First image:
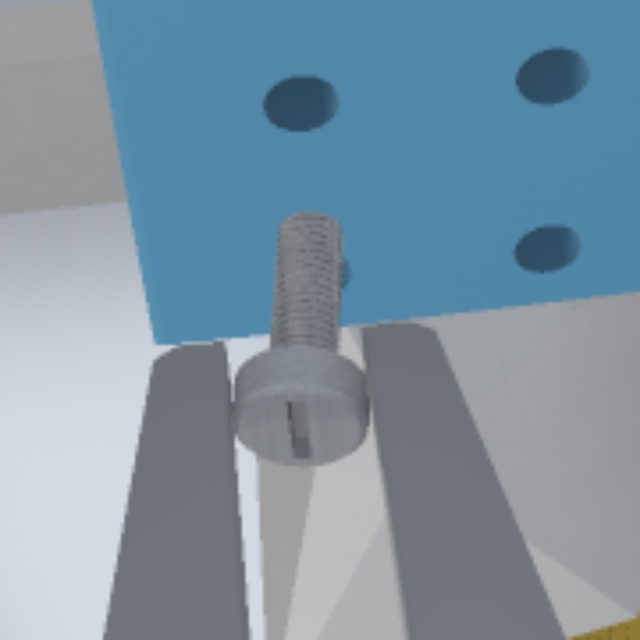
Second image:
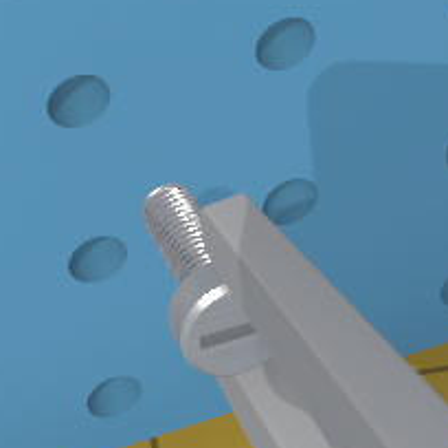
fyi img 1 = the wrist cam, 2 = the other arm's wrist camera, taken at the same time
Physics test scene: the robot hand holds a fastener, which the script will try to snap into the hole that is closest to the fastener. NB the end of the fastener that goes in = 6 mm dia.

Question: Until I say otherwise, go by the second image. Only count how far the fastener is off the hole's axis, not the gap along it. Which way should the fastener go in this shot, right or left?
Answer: It should go left.
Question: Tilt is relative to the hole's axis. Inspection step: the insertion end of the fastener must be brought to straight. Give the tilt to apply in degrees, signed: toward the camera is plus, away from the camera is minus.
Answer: 8°
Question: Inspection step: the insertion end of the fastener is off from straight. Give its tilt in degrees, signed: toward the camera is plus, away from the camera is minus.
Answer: -8°
